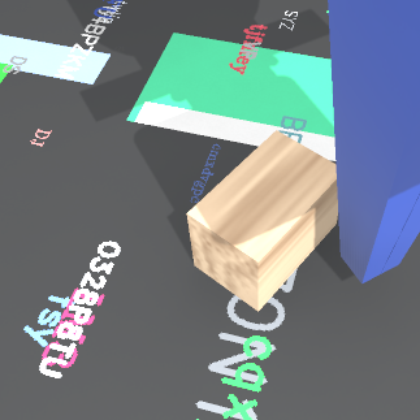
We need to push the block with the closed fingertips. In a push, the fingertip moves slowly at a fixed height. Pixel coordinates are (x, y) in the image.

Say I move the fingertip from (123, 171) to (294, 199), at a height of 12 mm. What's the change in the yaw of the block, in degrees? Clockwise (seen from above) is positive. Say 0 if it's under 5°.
24
